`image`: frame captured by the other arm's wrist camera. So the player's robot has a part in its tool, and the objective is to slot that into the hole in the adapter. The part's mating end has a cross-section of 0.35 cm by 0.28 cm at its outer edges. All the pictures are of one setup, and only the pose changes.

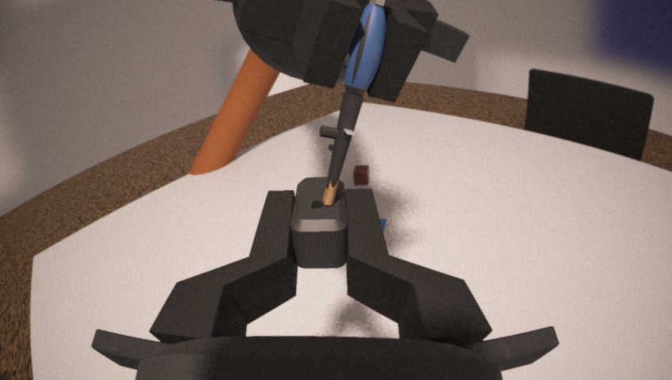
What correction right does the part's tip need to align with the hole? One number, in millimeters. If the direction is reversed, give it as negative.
-3.1
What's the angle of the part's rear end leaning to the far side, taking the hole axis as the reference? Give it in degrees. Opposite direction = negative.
9
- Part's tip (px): (327,202)
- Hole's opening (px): (316,204)
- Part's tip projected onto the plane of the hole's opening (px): (327,204)
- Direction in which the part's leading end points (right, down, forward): [-0.23, 0.91, 0.35]
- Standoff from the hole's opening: 0.6 mm

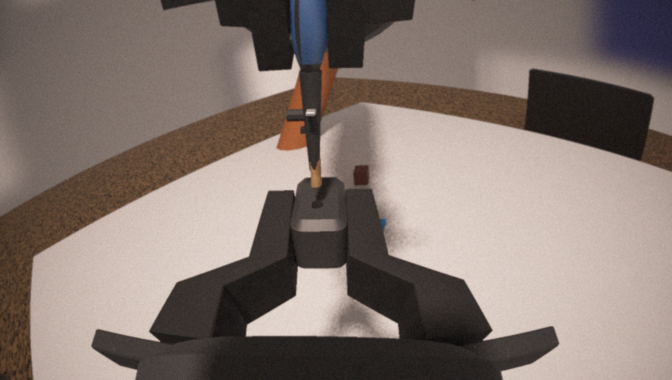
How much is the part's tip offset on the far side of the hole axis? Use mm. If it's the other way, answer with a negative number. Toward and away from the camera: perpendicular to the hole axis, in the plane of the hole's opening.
0.0
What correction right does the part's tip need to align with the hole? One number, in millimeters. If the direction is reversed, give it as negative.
0.0
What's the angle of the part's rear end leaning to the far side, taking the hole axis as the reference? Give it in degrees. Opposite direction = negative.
0
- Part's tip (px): (315,184)
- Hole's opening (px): (316,204)
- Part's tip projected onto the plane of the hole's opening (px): (316,204)
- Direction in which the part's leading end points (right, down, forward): [0.01, 0.86, 0.51]
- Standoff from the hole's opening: 6.5 mm

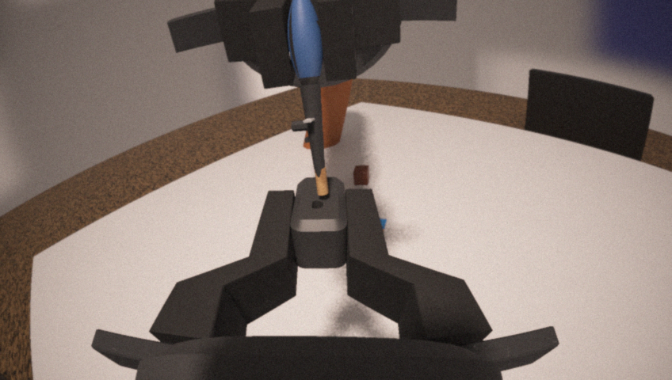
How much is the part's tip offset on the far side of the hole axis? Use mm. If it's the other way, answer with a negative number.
2.6
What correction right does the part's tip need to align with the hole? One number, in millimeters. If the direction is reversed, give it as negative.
-1.9
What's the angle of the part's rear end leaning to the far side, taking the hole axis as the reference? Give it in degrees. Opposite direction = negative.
11
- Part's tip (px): (322,193)
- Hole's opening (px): (316,204)
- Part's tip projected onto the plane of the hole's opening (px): (322,199)
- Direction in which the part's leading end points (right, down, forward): [0.10, 0.94, 0.34]
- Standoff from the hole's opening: 2.1 mm

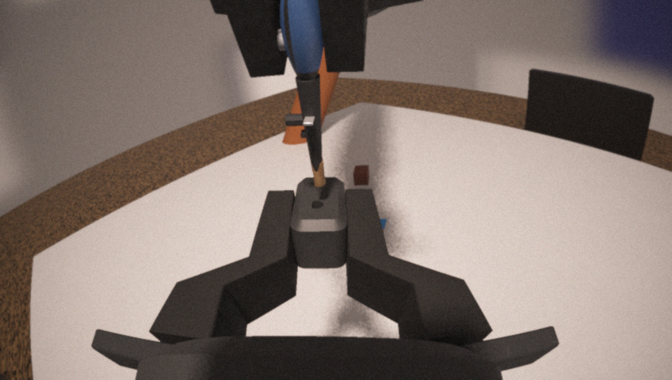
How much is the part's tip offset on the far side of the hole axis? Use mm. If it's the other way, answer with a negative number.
0.6
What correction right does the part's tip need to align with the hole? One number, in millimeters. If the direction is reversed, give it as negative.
-1.0
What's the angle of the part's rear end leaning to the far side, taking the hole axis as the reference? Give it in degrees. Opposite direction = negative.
-10
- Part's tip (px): (318,183)
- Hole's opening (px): (316,204)
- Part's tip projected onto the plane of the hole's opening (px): (319,203)
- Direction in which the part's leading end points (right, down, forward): [0.05, 0.75, 0.66]
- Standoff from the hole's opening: 6.6 mm

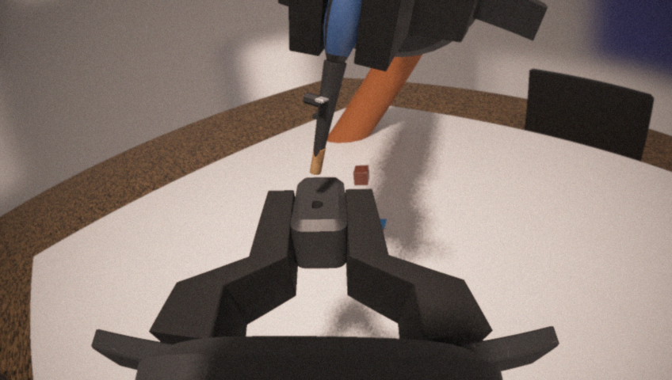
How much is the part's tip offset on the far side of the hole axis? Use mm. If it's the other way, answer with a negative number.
3.1
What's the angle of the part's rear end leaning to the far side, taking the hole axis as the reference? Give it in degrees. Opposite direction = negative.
-1
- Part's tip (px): (314,172)
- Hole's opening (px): (316,204)
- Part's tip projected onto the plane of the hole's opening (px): (316,198)
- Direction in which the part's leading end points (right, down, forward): [-0.19, 0.84, 0.51]
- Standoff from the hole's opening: 8.8 mm

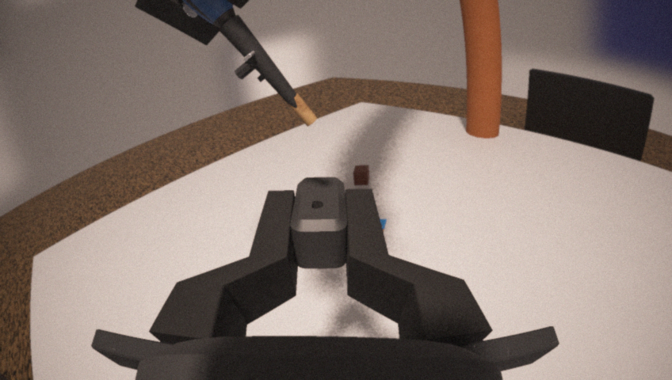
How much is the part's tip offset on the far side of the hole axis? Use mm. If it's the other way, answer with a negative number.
-2.2
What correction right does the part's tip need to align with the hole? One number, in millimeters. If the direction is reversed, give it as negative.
0.3
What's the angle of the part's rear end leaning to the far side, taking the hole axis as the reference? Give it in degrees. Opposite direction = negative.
-1
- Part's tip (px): (311,122)
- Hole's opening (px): (316,204)
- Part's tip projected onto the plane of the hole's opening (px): (315,209)
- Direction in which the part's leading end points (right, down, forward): [0.57, 0.67, 0.47]
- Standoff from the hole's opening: 25.0 mm

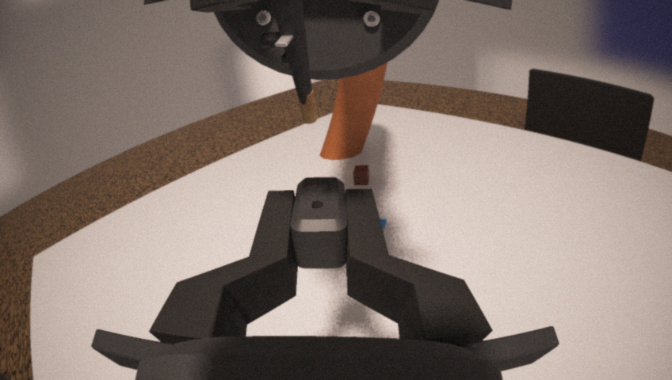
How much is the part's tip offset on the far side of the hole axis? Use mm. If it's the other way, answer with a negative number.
-7.7
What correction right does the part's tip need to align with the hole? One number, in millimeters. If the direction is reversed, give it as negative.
0.5
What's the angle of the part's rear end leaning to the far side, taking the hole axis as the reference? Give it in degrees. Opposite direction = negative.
-22
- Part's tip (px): (310,119)
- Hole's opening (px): (316,204)
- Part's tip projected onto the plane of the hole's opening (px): (315,220)
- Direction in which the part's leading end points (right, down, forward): [0.09, 0.60, 0.80]
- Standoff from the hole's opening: 27.6 mm

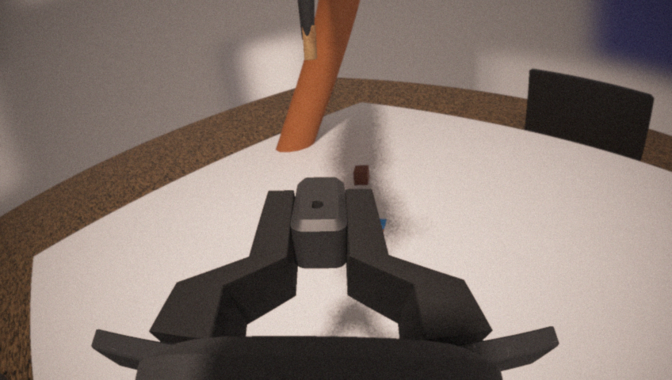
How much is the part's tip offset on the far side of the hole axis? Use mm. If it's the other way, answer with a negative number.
-3.2
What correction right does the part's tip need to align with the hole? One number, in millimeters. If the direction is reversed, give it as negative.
0.1
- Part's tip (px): (309,59)
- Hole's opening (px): (316,204)
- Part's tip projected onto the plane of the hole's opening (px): (316,211)
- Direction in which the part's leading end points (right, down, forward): [0.04, 0.86, 0.51]
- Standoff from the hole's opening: 40.4 mm
